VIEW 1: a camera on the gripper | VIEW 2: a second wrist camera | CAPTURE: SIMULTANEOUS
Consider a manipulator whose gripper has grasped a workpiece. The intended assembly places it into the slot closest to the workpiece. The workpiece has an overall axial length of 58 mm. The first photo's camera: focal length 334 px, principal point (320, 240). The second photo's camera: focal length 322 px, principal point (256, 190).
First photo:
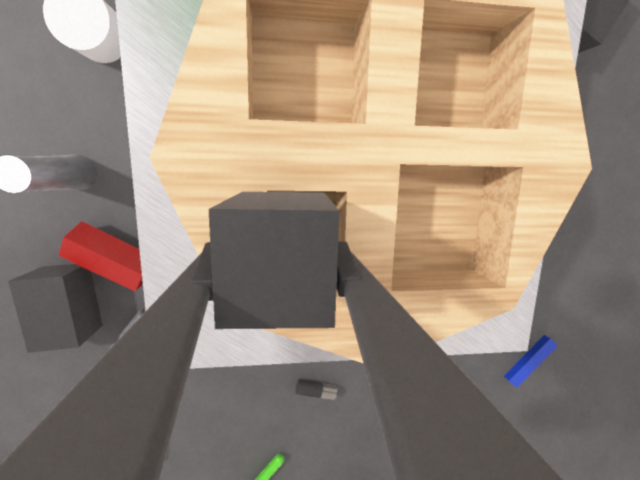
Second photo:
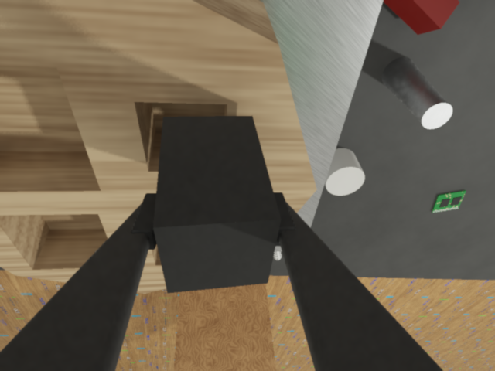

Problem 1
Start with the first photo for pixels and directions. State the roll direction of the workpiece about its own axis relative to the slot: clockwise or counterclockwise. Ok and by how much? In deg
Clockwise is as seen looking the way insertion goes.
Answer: 0°

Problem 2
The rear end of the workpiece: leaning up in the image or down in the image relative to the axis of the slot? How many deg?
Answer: down, 1°

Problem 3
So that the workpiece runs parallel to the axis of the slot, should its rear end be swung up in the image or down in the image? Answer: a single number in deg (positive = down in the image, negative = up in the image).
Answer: -1

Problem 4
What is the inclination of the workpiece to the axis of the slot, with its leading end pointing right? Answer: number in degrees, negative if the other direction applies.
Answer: +4

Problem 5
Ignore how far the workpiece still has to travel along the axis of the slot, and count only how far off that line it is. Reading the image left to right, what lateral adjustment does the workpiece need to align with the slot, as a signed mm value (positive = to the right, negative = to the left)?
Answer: +11.4 mm

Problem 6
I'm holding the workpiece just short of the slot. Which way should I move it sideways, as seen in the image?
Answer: Right.

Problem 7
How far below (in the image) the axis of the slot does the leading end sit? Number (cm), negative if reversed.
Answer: -0.10

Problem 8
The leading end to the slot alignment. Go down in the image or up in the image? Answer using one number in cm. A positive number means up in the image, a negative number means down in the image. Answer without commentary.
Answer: -0.10
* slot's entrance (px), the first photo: (307, 230)
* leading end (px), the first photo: (283, 231)
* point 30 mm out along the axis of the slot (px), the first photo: (313, 244)
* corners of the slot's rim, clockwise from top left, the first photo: (266, 190), (347, 191), (344, 267), (267, 268)
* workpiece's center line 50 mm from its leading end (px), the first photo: (276, 263)
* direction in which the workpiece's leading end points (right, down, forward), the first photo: [-0.06, -0.23, 0.97]
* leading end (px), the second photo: (209, 151)
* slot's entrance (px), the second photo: (184, 140)
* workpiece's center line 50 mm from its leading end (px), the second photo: (217, 240)
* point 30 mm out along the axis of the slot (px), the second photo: (179, 185)
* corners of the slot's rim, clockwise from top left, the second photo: (134, 101), (227, 104), (225, 171), (148, 171)
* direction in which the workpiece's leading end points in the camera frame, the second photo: [-0.16, -0.69, 0.70]
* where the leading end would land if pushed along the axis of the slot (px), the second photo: (209, 142)
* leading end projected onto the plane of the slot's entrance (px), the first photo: (283, 229)

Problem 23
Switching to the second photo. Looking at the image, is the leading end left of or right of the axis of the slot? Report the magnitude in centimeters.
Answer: right, 1.14 cm

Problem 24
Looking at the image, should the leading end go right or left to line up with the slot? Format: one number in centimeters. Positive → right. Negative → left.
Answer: -1.14

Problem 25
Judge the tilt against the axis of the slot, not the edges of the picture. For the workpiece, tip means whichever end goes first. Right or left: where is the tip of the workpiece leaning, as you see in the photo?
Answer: left

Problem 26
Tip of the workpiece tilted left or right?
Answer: Left
